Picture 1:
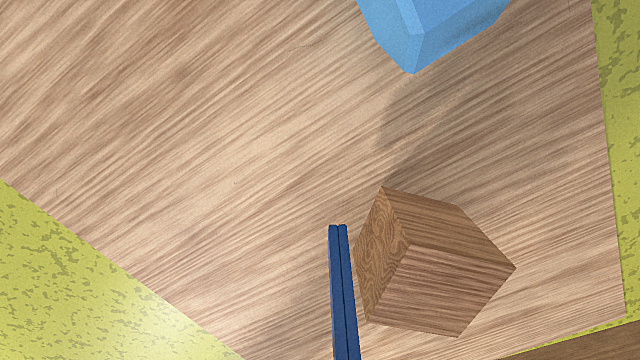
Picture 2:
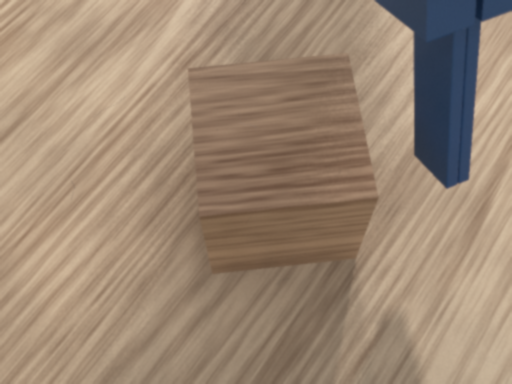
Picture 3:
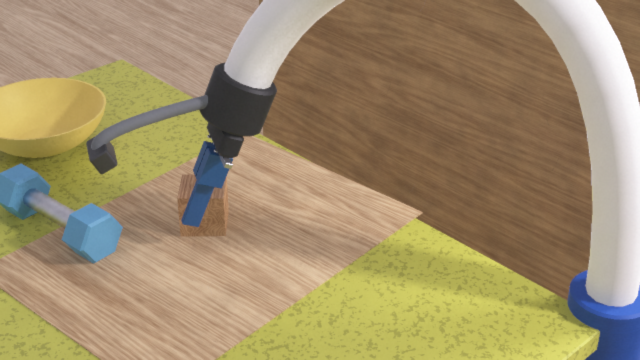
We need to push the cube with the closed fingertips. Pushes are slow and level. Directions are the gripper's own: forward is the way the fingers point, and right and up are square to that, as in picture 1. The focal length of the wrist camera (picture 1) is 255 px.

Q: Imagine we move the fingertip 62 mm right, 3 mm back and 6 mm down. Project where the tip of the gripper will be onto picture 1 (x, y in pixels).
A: (452, 240)

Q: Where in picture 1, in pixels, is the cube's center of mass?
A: (417, 257)

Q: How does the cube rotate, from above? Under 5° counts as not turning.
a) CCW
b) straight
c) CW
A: c

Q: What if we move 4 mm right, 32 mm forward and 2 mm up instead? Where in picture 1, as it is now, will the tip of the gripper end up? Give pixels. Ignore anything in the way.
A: (338, 183)

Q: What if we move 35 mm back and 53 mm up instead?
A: (354, 255)

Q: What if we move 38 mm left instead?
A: (261, 235)

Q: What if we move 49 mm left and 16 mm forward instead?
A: (245, 209)

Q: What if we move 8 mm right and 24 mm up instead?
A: (356, 207)
